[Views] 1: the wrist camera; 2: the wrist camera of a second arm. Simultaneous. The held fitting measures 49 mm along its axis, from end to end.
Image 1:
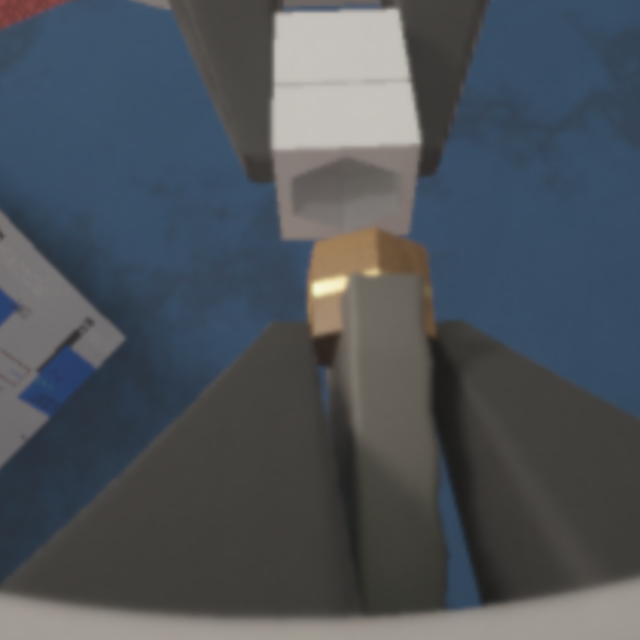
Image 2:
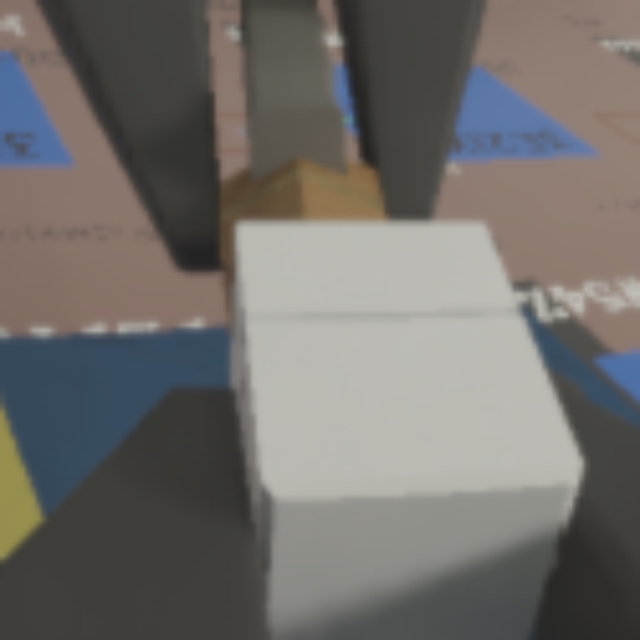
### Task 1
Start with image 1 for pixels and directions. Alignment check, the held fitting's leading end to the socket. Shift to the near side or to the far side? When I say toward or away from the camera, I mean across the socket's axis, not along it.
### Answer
near side
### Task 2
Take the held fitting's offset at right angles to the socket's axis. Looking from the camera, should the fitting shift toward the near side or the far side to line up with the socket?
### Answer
Near side
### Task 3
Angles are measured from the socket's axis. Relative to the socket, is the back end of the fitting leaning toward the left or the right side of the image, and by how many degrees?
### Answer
Toward the left side, 2 degrees
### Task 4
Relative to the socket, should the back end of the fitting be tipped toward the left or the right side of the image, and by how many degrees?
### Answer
Toward the right side, 2 degrees
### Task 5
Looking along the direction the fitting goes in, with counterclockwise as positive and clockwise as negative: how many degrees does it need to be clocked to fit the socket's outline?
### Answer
6°
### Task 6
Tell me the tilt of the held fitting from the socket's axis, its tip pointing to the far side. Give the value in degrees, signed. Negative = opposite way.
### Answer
0
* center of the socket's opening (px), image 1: [346, 196]
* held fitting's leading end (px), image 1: [366, 259]
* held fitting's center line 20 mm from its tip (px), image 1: [374, 423]
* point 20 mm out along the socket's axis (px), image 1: [356, 349]
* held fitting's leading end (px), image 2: [310, 297]
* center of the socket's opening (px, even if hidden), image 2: [350, 333]
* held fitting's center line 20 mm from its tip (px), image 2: [293, 163]
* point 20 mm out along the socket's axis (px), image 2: [319, 184]
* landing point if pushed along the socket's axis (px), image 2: [320, 361]
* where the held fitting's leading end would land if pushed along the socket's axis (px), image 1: [361, 207]
